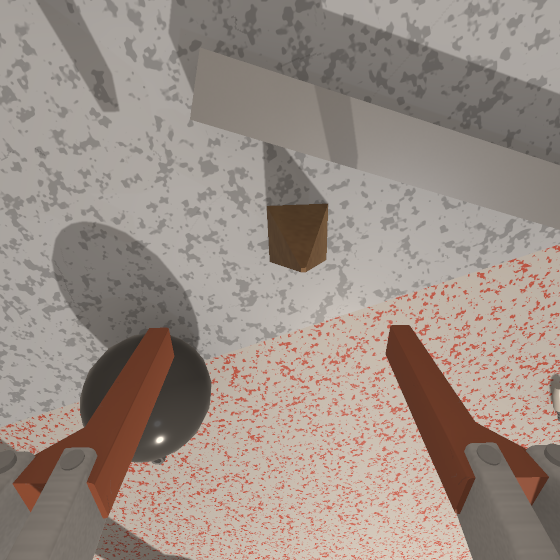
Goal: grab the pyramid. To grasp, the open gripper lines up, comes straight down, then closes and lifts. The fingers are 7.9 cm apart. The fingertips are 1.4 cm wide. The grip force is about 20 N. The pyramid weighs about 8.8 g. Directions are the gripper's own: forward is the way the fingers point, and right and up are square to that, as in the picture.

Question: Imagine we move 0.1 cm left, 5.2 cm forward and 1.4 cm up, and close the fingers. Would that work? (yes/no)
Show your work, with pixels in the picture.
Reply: Open fingertips: (195, 251) and (358, 250)
Their height above the table: 1.6 cm
Way in: clear.
The fingers overlap it by 2.7 cm from their tips.
Width at the pads: 2.0 cm
Once gripped, the pads press on it about 20° from head-on.
Weight: about 8.8 g
Center of mass: (298, 242), 0.3 cm horizontally from the middle of where it's gripped
The pads can hold that.
Answer: yes

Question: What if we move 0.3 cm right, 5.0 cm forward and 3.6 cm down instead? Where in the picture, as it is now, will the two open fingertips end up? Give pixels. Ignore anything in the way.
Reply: (213, 336) and (357, 334)

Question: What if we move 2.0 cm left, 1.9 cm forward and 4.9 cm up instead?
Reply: (105, 195) and (333, 193)
